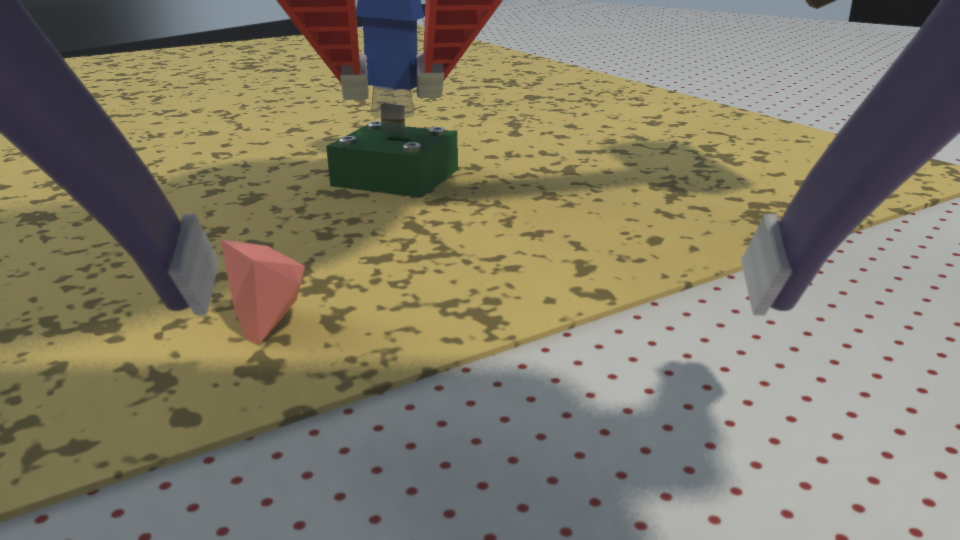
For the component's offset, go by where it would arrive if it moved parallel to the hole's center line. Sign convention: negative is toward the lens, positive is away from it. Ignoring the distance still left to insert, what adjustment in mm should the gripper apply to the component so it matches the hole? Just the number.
-3.5
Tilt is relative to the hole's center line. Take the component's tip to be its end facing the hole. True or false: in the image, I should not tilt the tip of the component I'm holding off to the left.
True
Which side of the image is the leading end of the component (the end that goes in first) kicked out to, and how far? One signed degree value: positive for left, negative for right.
2°
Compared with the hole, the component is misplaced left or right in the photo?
Left
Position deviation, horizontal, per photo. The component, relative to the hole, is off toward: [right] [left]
Left
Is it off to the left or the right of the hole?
left
